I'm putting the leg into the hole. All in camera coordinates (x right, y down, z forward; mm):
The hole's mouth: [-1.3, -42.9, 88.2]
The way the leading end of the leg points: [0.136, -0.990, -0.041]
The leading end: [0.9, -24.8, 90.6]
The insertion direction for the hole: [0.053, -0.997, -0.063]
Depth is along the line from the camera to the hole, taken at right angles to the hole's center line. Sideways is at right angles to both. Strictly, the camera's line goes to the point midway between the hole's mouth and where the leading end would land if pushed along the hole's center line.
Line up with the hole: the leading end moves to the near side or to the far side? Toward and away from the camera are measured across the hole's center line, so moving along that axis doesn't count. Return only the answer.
near side
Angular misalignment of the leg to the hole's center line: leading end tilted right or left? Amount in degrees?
4.8 degrees right
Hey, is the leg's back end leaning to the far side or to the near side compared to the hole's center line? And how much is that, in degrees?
1.1 degrees to the near side
